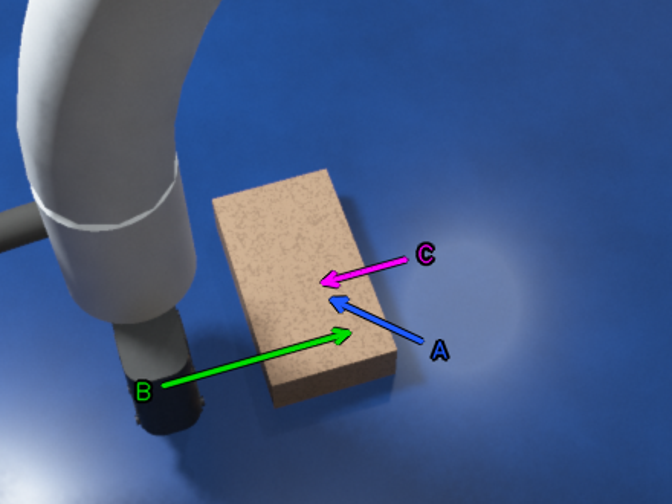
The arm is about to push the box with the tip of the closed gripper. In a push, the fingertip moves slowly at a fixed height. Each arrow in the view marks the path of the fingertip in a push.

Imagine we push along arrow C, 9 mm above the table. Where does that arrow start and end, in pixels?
From (405, 259) to (323, 282)

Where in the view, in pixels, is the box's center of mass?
(301, 284)

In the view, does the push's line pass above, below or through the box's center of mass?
Through it

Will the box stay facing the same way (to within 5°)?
Yes
